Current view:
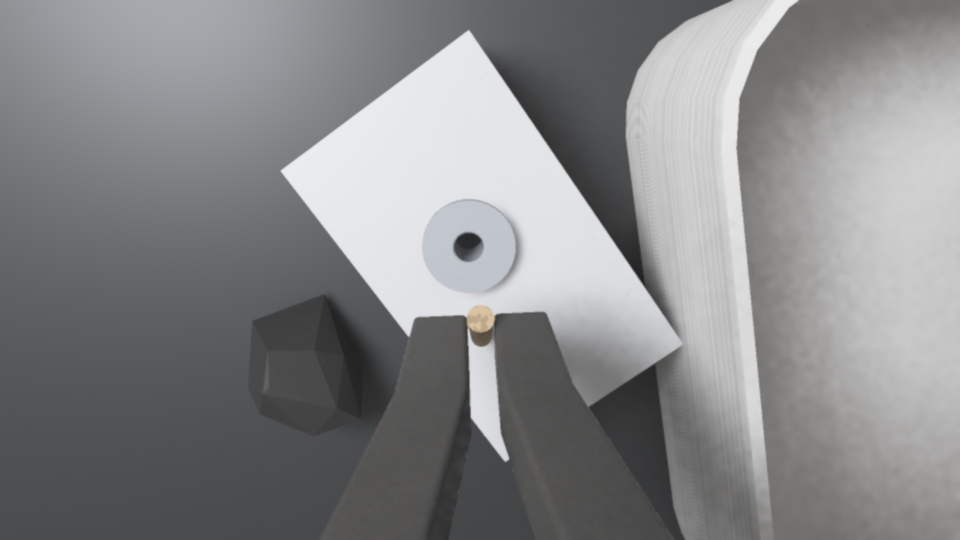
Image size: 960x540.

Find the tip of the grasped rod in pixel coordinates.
(481, 336)
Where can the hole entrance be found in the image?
(468, 247)
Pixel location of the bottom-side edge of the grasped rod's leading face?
(481, 347)
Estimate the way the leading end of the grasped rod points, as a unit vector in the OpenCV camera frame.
[0.01, 0.18, 0.98]
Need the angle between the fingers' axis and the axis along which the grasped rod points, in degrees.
41°
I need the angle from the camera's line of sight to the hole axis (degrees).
11°
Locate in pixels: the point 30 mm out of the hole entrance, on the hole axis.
(468, 277)
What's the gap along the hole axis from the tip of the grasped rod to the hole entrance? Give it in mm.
Unclear from nearly end-on: about 0 to 13 mm. A look from the side would help.
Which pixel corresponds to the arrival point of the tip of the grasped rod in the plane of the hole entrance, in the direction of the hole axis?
(481, 332)
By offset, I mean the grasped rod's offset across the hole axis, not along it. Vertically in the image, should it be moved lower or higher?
Higher
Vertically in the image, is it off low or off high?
Low
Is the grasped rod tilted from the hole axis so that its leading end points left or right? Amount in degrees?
right, 1°
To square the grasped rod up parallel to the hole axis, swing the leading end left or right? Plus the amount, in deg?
left, 1°
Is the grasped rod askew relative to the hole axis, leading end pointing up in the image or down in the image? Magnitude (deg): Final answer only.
down, 23°
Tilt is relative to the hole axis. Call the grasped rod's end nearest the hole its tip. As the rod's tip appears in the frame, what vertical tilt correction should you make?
Tip tilted up
